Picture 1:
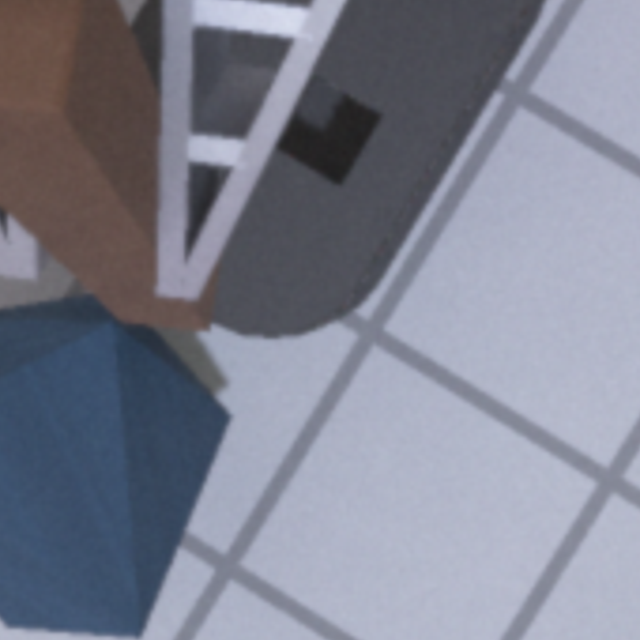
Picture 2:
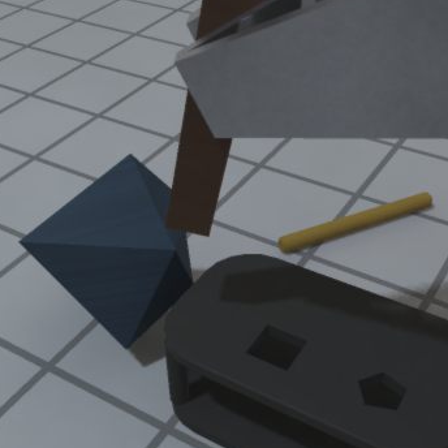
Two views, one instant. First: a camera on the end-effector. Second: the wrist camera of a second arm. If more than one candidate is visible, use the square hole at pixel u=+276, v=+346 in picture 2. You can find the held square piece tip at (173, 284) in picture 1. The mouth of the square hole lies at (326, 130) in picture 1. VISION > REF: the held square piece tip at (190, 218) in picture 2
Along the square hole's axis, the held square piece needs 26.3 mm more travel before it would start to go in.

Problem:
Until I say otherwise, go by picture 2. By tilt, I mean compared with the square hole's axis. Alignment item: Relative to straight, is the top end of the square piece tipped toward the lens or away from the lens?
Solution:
The top end is tipped 7° toward the lens.
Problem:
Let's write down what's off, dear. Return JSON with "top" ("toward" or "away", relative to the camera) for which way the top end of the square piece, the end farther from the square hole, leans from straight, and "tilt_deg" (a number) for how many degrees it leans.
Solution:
{"top": "toward", "tilt_deg": 7}
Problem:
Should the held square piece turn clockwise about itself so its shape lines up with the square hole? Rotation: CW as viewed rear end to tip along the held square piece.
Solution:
Yes
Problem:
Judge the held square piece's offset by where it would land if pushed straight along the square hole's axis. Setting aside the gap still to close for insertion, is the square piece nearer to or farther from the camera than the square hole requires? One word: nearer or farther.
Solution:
farther
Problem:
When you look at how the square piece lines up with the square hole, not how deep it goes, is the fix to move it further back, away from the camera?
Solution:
No
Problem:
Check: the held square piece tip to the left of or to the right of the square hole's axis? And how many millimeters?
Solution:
19.0 mm left
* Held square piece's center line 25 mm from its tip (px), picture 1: (137, 233)
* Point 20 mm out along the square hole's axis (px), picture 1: (300, 111)
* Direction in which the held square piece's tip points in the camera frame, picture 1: [-0.05, 0.19, 0.98]
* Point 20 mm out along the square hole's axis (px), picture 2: (282, 279)
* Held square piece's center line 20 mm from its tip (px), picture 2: (206, 139)
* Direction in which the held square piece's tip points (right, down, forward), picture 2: [-0.17, 0.59, 0.79]
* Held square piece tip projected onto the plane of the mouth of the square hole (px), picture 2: (195, 308)
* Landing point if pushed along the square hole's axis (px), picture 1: (226, 281)
